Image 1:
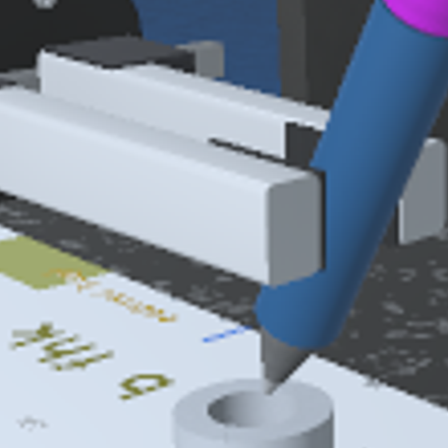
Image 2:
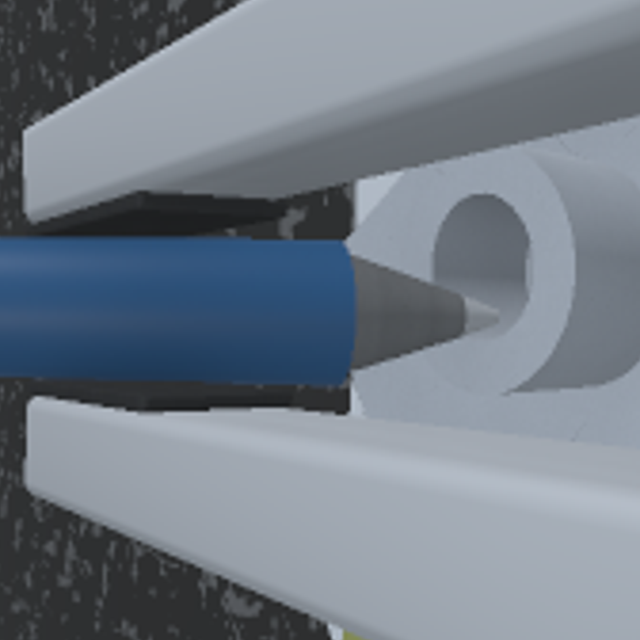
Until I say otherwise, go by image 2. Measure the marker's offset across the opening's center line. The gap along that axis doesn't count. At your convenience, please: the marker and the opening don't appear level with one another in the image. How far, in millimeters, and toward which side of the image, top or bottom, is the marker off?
Toward the bottom, 5.9 mm
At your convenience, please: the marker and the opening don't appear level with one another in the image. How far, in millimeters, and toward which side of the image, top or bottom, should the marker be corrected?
Toward the top, 5.9 mm
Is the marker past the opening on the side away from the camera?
No
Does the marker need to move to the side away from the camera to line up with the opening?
Yes
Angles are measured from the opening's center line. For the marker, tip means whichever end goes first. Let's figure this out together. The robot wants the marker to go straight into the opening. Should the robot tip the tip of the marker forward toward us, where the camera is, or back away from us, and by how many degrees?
Back away from us, 29 degrees.
